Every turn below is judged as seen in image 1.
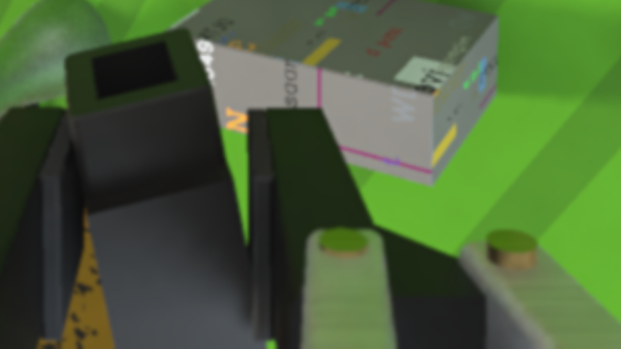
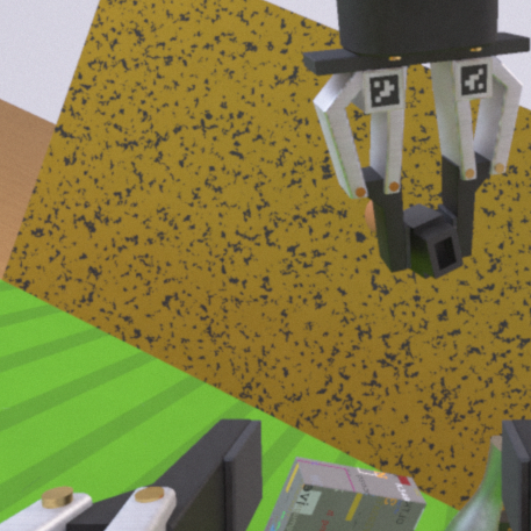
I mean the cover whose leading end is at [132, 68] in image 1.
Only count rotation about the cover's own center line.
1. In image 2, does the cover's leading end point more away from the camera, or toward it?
Toward
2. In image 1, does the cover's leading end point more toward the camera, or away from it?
Toward
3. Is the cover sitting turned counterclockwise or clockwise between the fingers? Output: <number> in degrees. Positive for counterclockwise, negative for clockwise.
9
